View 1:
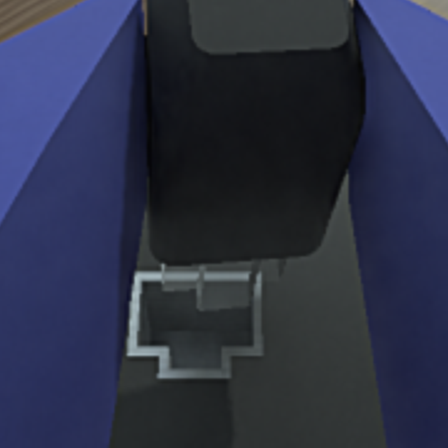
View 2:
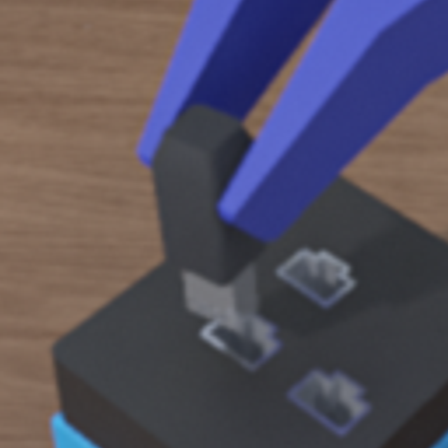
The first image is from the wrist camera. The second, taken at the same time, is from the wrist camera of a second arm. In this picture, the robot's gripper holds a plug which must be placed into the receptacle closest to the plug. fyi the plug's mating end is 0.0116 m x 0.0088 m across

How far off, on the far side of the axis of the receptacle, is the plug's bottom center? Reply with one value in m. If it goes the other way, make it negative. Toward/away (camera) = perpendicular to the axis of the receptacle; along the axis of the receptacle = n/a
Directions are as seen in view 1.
+0.002
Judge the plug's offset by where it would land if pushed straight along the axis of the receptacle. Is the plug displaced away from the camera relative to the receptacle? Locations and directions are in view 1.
Yes
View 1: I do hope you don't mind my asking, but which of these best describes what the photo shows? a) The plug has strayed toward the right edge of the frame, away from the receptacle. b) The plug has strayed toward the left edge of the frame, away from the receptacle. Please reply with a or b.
a
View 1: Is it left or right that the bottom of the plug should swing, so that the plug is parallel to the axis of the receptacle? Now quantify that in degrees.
5° right
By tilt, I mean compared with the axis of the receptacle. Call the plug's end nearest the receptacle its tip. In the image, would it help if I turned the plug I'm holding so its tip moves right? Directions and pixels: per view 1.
Yes
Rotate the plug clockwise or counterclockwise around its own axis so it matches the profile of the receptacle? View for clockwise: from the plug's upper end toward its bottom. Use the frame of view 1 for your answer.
Clockwise
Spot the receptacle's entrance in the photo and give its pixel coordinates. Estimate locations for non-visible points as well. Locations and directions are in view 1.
(196, 313)
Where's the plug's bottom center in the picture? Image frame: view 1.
(218, 255)
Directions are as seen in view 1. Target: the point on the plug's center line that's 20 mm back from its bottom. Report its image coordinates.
(234, 160)
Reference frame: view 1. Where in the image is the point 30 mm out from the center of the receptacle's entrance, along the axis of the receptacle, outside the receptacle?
(182, 180)
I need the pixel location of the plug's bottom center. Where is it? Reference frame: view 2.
(223, 309)
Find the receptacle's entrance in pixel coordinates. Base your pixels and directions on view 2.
(241, 339)
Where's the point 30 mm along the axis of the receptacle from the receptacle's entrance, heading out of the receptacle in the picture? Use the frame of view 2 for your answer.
(241, 232)
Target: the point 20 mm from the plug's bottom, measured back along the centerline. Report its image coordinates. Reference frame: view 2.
(214, 232)
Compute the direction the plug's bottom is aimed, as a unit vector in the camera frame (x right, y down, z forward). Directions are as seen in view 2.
[0.01, 0.74, 0.67]
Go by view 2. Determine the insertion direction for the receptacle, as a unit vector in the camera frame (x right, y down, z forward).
[-0.06, 0.70, 0.71]
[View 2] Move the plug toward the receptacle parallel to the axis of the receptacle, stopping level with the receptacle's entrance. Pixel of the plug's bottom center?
(223, 339)
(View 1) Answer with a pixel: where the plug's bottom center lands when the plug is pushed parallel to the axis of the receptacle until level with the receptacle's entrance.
(220, 289)
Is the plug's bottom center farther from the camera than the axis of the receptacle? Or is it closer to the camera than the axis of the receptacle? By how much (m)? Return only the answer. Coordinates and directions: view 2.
0.000 m
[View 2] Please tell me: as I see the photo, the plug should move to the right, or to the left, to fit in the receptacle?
To the right
